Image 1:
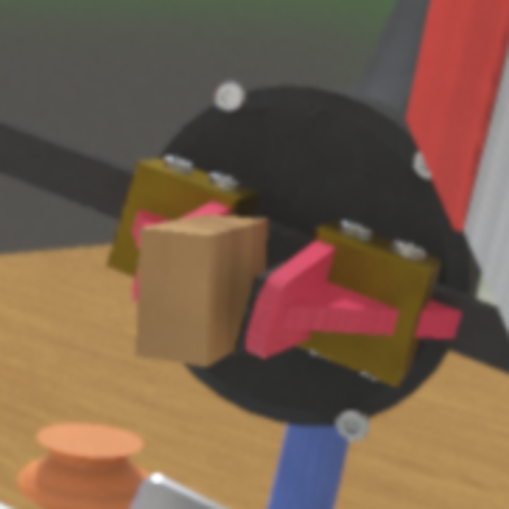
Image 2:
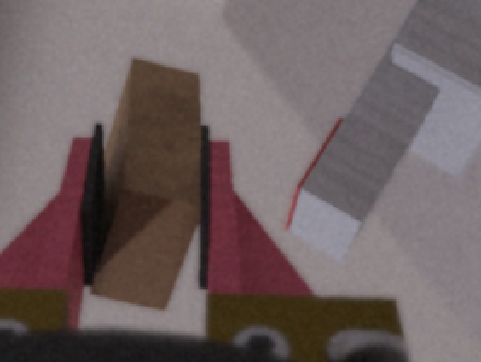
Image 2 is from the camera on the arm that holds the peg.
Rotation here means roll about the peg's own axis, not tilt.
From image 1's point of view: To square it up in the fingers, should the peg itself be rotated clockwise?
yes

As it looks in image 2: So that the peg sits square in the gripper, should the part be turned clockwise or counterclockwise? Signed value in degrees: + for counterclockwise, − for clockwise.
15

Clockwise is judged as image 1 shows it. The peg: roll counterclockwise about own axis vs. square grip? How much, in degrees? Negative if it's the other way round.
15

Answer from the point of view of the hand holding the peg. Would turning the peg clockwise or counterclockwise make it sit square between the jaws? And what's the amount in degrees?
15 degrees counterclockwise
